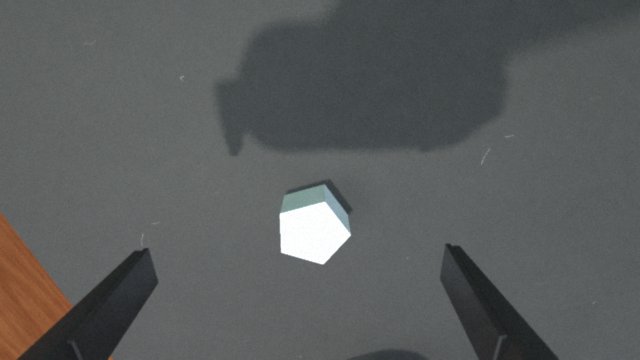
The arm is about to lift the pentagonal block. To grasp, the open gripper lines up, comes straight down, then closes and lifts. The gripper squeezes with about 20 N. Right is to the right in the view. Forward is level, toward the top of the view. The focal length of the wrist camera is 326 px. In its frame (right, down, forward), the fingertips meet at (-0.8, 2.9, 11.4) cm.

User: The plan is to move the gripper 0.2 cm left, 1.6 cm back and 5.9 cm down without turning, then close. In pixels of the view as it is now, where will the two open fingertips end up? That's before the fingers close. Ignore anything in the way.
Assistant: (208, 218) and (396, 215)

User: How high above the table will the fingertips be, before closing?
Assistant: 3.2 cm

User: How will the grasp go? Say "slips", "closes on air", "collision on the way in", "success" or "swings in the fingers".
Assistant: closes on air

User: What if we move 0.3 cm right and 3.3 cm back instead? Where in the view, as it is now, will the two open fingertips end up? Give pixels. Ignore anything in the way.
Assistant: (180, 333) and (437, 330)
